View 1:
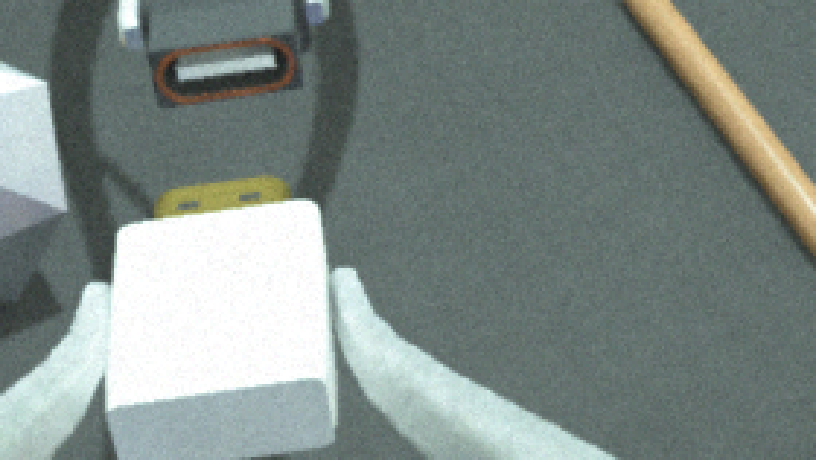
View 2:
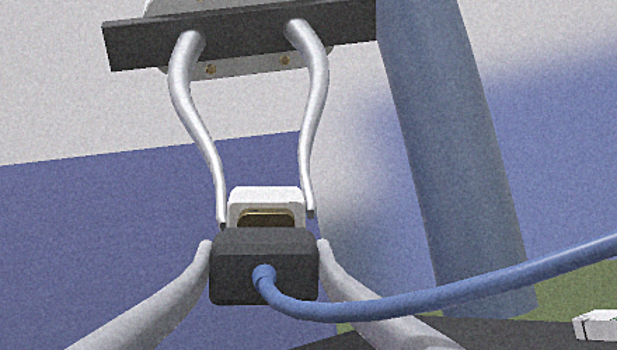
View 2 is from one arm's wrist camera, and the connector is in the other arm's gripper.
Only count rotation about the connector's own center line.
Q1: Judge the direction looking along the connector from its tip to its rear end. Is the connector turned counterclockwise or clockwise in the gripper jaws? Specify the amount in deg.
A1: Clockwise, 8°
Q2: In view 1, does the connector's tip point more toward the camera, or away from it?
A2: Away
